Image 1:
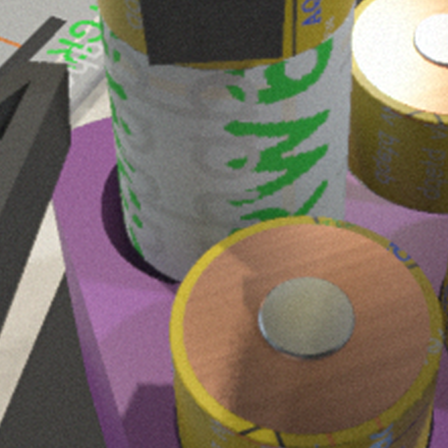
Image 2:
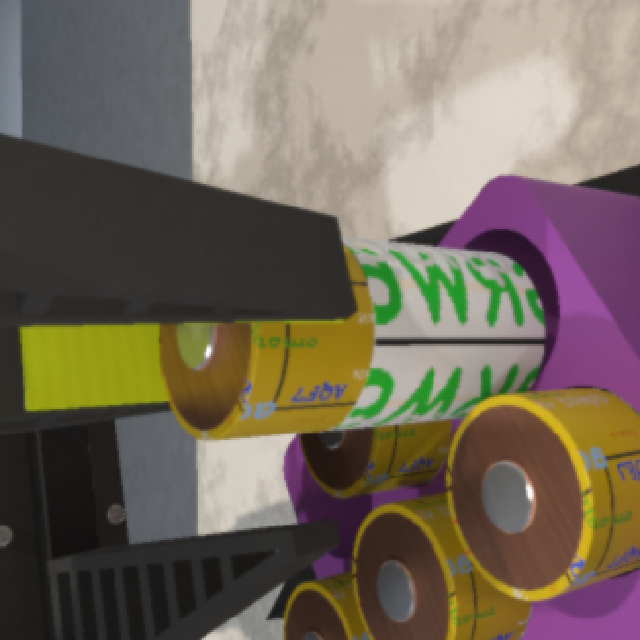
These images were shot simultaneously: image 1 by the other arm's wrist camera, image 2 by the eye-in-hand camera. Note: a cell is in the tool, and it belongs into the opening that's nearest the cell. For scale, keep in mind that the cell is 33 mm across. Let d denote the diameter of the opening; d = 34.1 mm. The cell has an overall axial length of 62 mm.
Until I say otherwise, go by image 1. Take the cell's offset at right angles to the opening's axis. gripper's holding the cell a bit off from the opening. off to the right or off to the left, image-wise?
to the right
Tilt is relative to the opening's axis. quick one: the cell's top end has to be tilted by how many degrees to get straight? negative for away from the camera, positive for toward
+3°
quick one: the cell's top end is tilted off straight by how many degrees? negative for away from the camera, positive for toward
-3°
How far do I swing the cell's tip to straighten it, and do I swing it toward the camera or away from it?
3°, away from the camera
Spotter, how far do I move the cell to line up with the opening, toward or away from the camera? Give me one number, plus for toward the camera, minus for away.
-3 mm
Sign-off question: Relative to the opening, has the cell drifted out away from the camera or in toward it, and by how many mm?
In toward the camera, 3 mm
